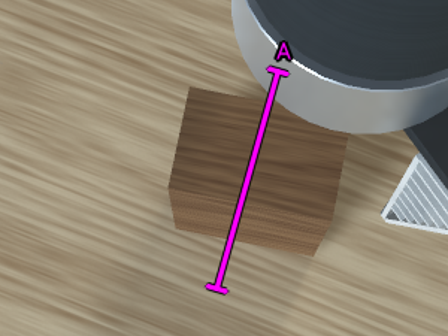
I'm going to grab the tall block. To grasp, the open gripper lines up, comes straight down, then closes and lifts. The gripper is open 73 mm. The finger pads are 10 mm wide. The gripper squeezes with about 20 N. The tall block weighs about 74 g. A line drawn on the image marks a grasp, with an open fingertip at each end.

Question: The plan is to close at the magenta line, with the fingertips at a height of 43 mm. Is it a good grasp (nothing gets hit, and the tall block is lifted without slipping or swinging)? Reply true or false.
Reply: true
